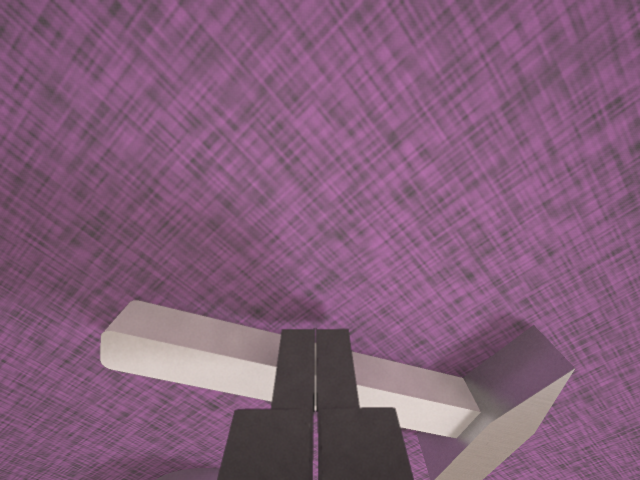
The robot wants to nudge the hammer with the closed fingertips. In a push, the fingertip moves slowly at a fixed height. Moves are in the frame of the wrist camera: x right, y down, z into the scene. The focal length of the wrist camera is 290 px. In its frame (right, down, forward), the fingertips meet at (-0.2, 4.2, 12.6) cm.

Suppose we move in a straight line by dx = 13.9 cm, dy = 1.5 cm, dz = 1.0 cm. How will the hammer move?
It slides, and turns clockwise by about 25° (seen from above).

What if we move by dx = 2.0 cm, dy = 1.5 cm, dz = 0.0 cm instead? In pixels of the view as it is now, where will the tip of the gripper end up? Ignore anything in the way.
(361, 373)
